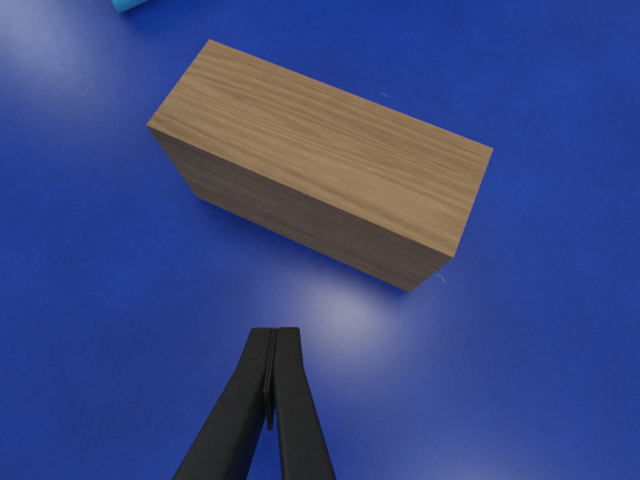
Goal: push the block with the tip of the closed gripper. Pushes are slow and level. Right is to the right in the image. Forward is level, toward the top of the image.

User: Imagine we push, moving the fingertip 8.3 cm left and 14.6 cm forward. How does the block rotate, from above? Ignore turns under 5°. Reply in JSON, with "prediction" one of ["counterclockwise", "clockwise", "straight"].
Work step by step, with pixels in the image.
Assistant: The push goes from (276, 346) to (129, 58).
In the image, it goes mostly up.
The center of mass is at (318, 176). Projected to the push's height, it's at (318, 148).
The push's line passes left of the center of mass.
Pushing up, left of the center of mass, turns it clockwise.
Answer: {"prediction": "clockwise"}
